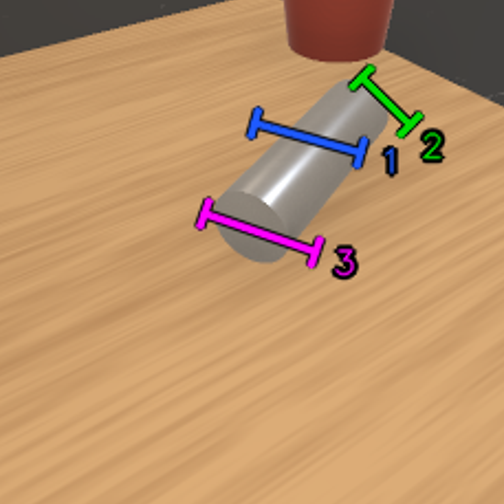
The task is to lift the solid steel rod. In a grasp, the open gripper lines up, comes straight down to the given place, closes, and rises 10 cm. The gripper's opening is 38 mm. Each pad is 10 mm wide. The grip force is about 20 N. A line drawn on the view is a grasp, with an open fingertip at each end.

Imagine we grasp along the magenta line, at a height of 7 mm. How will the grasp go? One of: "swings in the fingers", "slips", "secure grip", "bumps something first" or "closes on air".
secure grip
